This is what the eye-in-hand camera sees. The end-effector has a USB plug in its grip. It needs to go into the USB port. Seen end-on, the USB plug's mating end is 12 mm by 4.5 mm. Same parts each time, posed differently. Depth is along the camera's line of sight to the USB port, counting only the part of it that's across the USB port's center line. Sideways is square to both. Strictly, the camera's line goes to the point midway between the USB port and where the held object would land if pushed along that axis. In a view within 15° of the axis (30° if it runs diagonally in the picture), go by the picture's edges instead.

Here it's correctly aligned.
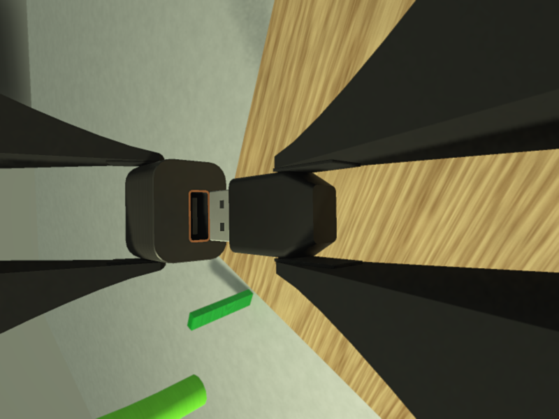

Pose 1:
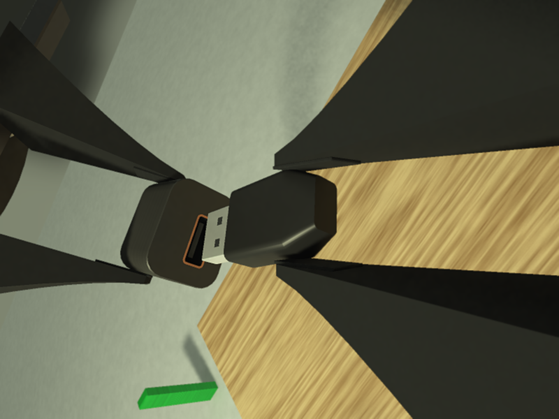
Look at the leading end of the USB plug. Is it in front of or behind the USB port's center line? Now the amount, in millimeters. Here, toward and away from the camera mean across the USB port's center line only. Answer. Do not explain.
2 mm in front
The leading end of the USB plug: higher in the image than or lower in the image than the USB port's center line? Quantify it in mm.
1 mm higher
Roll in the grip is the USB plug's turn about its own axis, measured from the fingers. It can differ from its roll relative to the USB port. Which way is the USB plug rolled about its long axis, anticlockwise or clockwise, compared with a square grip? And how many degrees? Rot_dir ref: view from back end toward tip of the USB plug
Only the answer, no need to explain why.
17.7° clockwise
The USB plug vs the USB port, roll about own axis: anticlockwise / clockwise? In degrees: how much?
4.9° anticlockwise
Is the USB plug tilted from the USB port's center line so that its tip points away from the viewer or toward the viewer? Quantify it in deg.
3.0° toward
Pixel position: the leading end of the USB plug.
[212, 238]
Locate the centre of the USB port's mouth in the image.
[200, 241]
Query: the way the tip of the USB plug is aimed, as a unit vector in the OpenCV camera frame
[-0.69, 0.22, 0.68]
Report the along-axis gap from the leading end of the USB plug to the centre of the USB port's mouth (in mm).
10

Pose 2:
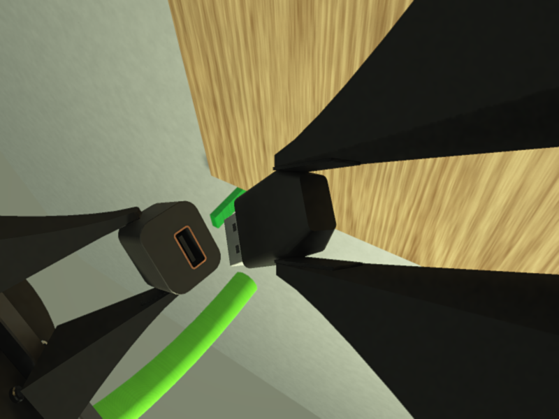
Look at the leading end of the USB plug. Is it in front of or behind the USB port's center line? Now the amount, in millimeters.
5 mm in front
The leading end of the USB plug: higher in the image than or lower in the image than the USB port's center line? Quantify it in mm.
3 mm higher
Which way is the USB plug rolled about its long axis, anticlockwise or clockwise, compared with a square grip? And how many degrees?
1.2° anticlockwise
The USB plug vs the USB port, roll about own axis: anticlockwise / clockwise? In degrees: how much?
30.4° clockwise
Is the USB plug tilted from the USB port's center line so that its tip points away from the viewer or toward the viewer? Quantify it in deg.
11.5° away
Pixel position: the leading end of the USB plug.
[234, 242]
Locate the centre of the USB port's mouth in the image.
[190, 247]
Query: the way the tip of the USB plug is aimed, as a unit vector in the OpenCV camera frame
[-0.51, 0.27, 0.82]
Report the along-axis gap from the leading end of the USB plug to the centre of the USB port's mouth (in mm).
31

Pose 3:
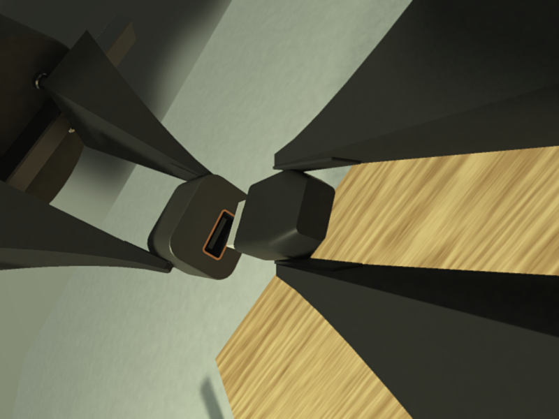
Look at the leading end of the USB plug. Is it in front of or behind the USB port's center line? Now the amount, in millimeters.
0 mm
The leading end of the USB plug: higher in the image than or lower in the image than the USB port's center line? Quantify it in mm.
2 mm higher
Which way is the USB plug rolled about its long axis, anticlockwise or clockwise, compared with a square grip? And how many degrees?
19.9° clockwise
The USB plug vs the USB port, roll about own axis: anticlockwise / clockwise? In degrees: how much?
10.8° anticlockwise
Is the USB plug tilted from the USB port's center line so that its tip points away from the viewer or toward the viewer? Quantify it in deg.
8.0° away
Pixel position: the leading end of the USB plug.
[240, 226]
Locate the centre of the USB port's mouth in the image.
[221, 234]
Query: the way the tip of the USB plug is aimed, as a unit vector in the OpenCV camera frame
[-0.46, 0.12, 0.88]
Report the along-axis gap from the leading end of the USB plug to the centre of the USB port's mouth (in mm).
12

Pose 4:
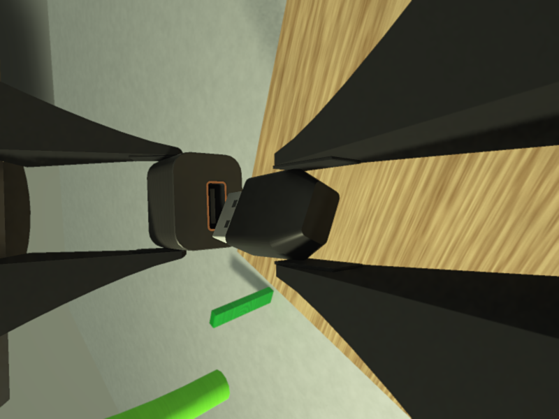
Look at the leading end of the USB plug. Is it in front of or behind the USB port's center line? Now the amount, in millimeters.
3 mm in front
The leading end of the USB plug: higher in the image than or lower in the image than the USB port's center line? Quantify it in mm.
3 mm lower
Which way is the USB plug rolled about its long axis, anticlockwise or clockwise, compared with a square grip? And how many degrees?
24.1° clockwise
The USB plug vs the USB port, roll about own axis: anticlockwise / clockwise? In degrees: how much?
25.3° clockwise
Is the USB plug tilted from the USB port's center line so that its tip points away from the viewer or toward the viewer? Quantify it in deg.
3.4° away
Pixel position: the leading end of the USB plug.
[227, 218]
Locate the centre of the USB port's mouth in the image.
[217, 206]
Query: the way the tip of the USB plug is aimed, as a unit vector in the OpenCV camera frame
[-0.58, 0.04, 0.82]
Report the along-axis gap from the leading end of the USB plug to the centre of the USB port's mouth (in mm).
10

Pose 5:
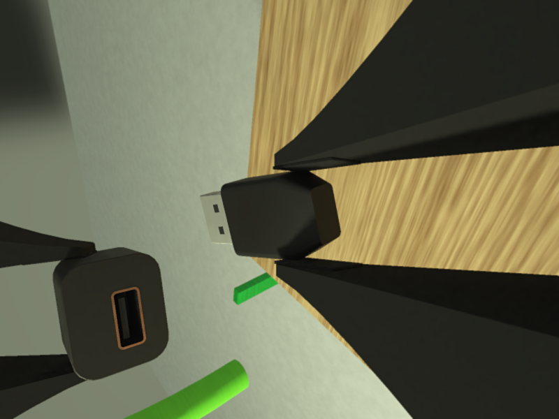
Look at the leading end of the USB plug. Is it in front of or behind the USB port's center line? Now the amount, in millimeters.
8 mm behind
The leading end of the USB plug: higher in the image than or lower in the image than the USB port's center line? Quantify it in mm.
28 mm higher
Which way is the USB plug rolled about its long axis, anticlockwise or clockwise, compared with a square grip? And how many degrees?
15.0° anticlockwise
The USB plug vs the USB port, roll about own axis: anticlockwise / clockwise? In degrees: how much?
7.7° anticlockwise
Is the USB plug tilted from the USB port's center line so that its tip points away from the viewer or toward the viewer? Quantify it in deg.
7.7° toward
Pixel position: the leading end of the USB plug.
[212, 217]
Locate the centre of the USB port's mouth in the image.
[128, 317]
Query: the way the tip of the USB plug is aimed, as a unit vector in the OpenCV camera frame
[-0.70, 0.03, 0.71]
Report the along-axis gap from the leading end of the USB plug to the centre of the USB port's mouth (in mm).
7

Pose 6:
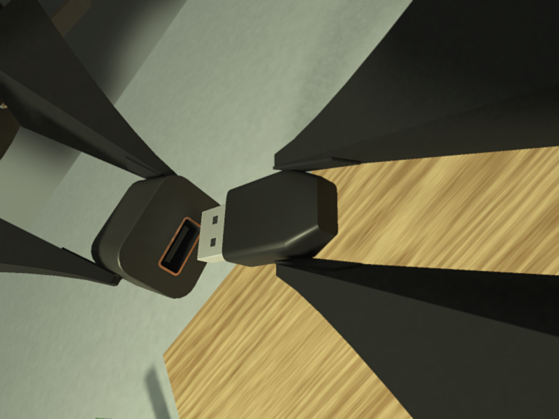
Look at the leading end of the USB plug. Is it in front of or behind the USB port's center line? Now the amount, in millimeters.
4 mm behind
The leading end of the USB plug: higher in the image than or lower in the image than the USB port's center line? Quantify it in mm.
3 mm higher
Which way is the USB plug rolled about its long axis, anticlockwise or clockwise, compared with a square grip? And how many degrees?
15.9° clockwise
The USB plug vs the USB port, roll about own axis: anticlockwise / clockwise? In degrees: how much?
17.7° anticlockwise
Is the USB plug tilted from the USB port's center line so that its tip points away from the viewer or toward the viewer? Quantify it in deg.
4.4° toward
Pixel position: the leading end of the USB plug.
[206, 237]
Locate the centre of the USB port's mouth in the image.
[181, 245]
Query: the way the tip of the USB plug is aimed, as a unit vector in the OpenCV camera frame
[-0.74, 0.21, 0.64]
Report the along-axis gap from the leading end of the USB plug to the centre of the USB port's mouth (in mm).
5
